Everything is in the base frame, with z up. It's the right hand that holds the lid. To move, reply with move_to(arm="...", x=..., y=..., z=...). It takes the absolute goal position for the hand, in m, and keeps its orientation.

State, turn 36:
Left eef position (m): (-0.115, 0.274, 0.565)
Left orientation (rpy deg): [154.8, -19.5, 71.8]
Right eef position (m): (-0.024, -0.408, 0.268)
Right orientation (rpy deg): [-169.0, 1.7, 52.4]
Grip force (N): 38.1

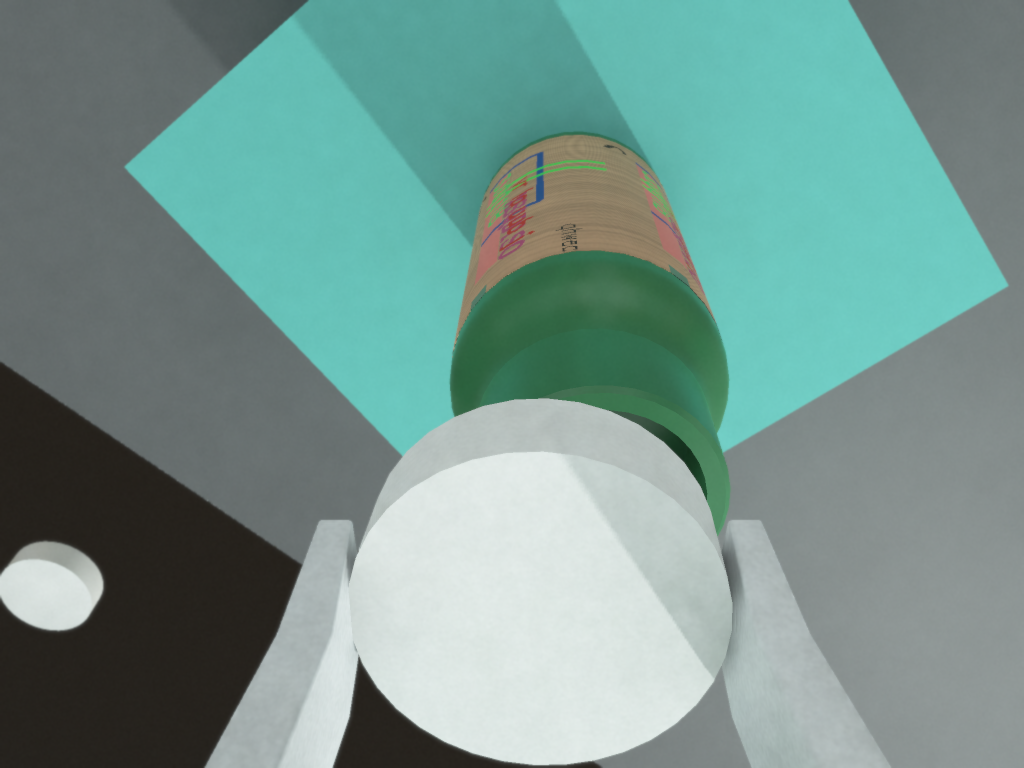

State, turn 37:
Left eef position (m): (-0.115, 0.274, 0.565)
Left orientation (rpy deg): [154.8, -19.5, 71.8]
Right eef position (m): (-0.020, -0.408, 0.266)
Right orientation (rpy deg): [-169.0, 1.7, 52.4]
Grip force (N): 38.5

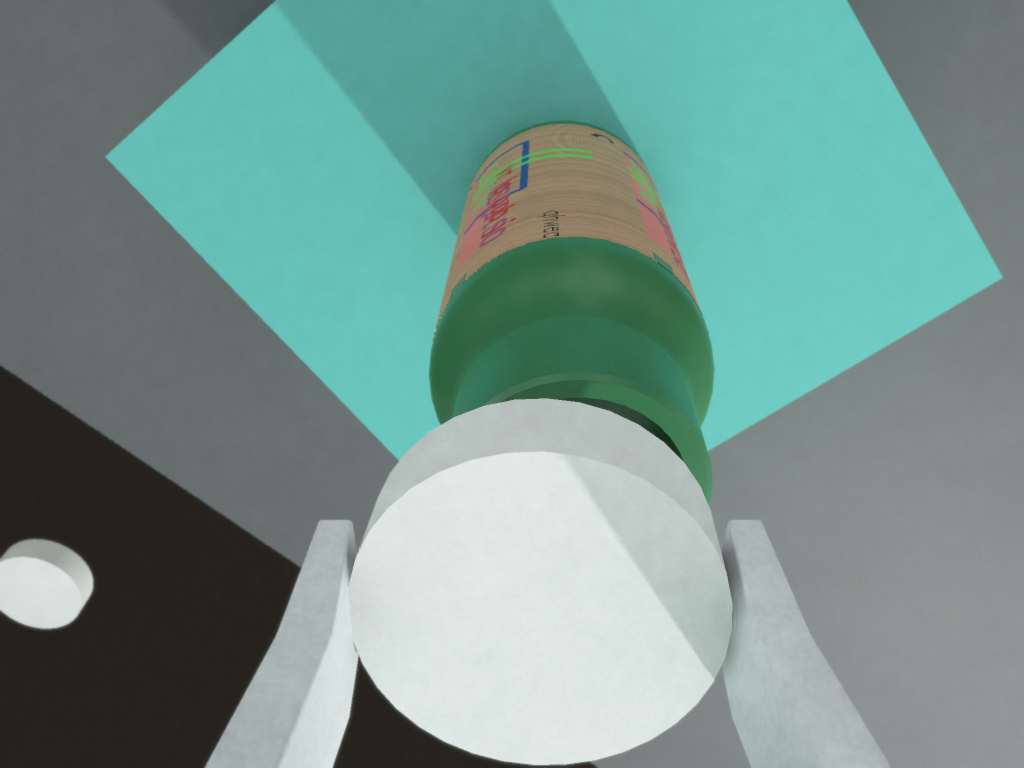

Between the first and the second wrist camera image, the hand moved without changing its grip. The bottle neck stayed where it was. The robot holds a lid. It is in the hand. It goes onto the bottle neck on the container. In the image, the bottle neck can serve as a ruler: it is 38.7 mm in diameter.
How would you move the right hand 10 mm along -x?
move_to(arm="right", x=-0.030, y=-0.408, z=0.266)
